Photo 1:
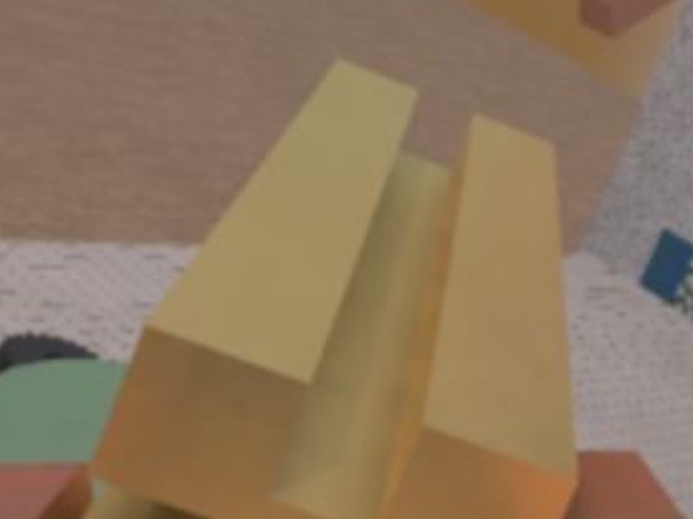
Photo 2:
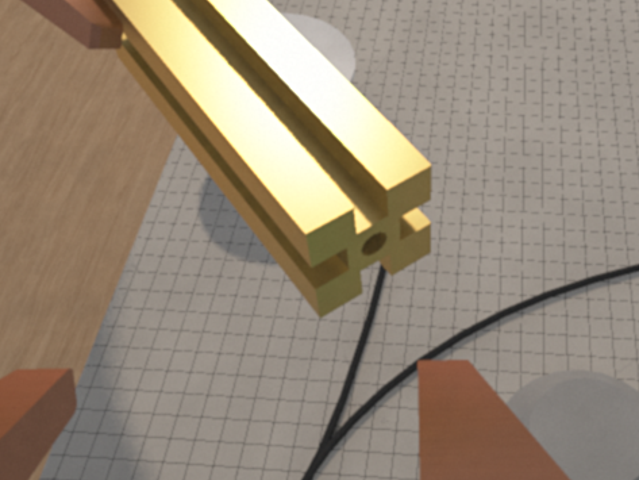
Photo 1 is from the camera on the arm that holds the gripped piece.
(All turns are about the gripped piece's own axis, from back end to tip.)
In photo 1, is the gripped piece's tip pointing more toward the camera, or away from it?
away
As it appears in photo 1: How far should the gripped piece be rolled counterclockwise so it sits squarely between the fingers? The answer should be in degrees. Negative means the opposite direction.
24
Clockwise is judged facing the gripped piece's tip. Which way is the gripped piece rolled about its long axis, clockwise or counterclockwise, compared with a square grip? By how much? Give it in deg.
24° counterclockwise
